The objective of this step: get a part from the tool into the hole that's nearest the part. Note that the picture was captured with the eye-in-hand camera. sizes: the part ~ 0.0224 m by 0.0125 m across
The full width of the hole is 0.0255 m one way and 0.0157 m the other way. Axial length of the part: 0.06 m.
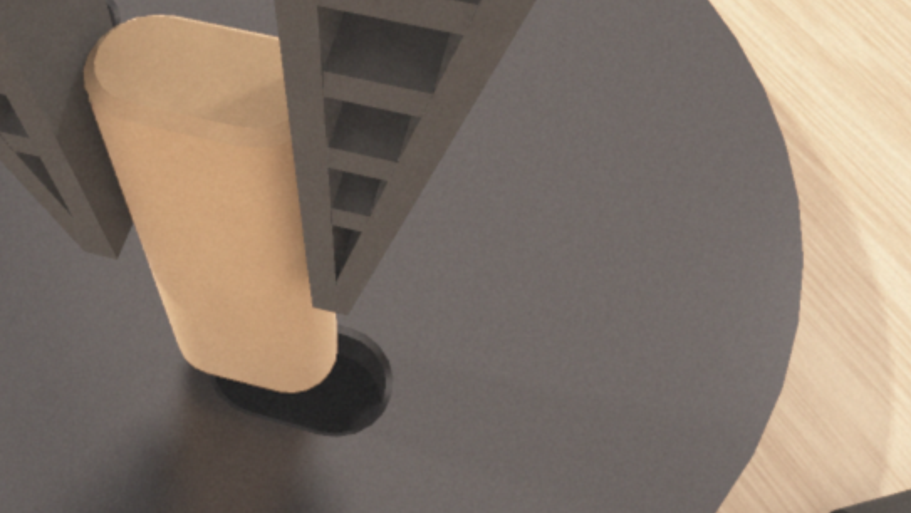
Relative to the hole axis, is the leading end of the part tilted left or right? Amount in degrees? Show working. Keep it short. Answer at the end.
Leading end at (257, 343)
50 mm back along its center line: (216, 135)
If it were straight, that would be at (265, 117)
The difference has a component of 46.7 px left
At about 10.28 px/mm, that's 46.7 / 10.28 = 4.5 mm
Its top leans asin(4.5 / 50) = 5° that way, so its leading end points right
=> Right, 5 deg
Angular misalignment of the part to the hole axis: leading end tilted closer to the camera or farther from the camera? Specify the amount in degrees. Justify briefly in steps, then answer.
If it were straight, the part would be seen about 26° from end-on
It's seen about 24° from end-on
Its top leans 26 - 24 = 2° closer to the camera, so its leading end points farther from the camera
=> Farther, 2 deg
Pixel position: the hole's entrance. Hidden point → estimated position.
(300, 369)
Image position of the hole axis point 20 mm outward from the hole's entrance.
(308, 303)
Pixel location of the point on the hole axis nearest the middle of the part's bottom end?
(302, 349)
